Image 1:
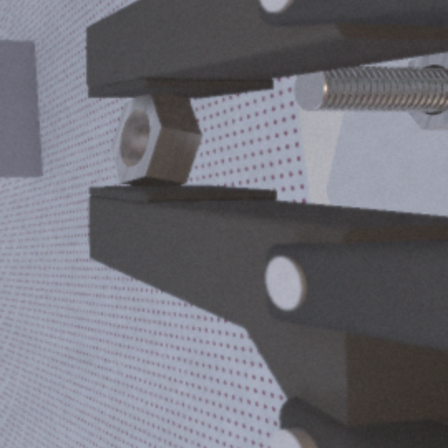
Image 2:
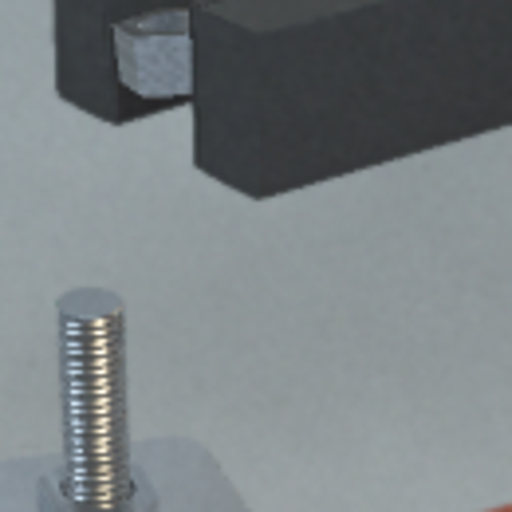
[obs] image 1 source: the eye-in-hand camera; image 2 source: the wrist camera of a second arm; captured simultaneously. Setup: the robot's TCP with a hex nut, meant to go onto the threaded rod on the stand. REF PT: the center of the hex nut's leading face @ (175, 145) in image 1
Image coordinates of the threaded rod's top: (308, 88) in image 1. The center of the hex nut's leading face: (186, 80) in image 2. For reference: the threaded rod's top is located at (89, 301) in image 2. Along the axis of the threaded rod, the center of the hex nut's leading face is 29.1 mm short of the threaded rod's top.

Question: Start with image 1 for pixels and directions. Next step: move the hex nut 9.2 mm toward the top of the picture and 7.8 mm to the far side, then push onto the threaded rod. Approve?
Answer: No. Swing the hex nut's tail end 10 degrees toward the bottom of the picture, pivoting on its leading end. Then make that move, and slide it straight on.
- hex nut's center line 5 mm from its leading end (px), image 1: (145, 139)
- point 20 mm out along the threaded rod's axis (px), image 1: (201, 87)
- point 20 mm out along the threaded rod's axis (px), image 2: (83, 144)
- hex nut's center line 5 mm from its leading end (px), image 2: (181, 36)
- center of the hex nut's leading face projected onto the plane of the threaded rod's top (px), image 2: (193, 315)
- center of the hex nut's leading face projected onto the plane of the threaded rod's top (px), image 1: (343, 144)
